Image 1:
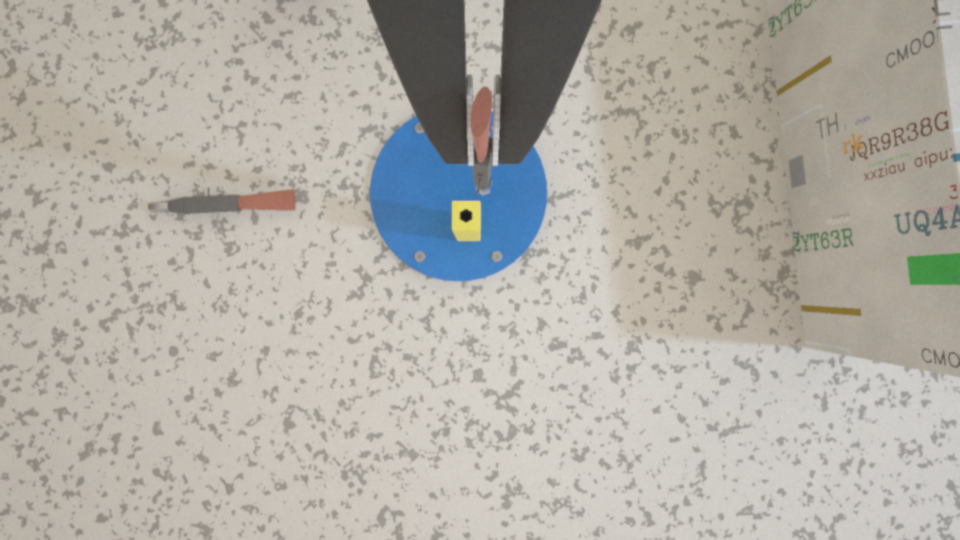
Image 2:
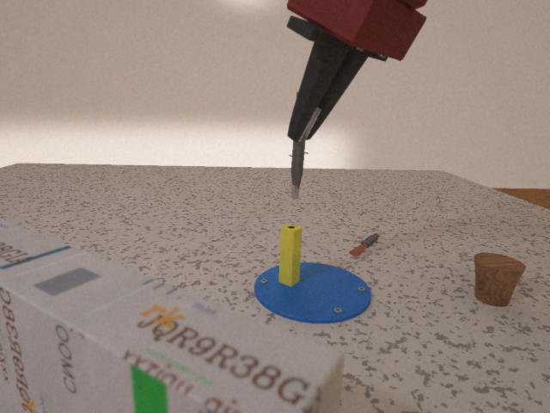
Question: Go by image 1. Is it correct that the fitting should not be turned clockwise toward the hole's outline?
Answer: Yes

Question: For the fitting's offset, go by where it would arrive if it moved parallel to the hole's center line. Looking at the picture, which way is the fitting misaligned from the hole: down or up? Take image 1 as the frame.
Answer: Up

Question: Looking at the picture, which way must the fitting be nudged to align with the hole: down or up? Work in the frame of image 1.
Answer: Down

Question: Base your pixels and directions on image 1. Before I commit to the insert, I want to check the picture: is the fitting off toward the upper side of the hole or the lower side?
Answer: It's off toward the upper side in the picture.

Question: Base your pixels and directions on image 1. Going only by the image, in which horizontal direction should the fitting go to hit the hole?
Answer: Leftward

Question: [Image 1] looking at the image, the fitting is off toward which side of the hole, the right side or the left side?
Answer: the right side
